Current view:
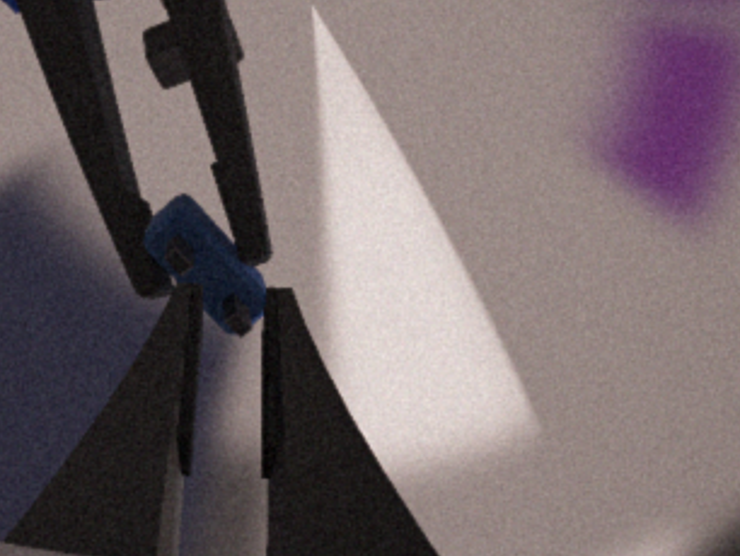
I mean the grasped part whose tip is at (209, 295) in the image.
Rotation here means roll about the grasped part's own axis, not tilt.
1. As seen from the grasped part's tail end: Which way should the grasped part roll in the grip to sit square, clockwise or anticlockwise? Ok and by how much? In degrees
Anticlockwise, 20.6 deg
